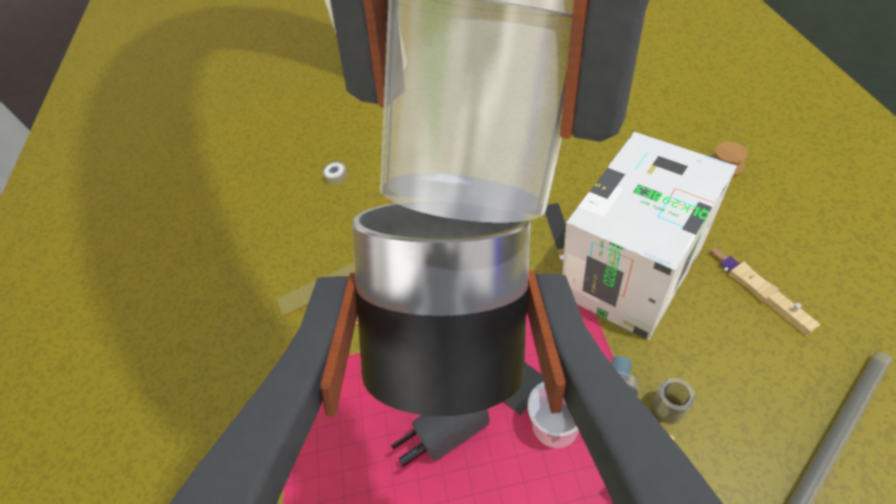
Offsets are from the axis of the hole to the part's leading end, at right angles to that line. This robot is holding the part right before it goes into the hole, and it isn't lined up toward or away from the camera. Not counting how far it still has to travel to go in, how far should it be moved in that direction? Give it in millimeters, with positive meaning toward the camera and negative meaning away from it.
-12 mm

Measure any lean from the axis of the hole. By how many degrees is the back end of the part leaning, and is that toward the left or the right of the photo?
7°, toward the right.

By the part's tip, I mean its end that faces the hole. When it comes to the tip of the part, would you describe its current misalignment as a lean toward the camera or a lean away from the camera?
Away

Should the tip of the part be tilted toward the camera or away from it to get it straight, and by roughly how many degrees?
Toward the camera, 3°

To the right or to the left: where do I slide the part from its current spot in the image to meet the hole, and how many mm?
To the left, 4 mm

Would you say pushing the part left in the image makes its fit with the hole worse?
No
